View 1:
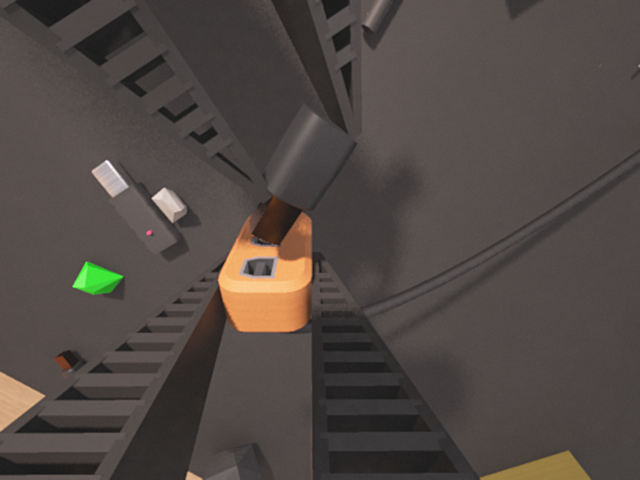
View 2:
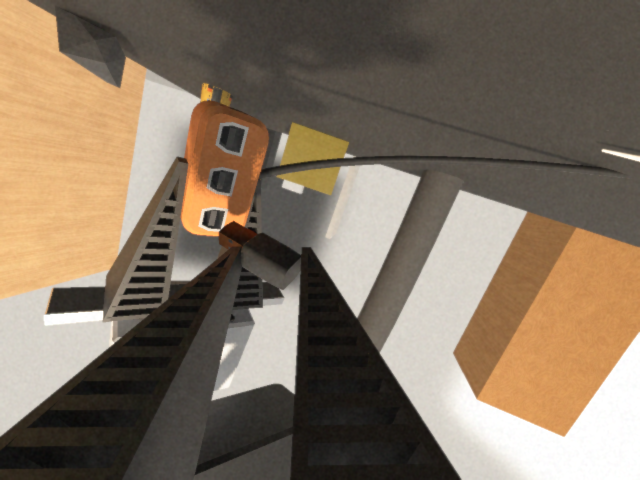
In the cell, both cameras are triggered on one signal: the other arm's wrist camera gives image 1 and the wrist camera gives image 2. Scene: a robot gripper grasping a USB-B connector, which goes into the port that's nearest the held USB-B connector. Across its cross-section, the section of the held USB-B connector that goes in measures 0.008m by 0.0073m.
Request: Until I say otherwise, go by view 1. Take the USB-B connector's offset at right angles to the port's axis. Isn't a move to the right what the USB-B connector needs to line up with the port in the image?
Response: No
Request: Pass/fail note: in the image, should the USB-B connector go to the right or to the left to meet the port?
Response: To the left
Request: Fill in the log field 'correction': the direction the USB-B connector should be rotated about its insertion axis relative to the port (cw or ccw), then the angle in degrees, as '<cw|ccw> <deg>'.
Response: cw 17
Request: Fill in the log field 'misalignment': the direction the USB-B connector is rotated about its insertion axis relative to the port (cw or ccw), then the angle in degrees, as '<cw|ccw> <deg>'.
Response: ccw 17
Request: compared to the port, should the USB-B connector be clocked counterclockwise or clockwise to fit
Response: clockwise
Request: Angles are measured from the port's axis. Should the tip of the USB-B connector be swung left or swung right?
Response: It should be swung right.
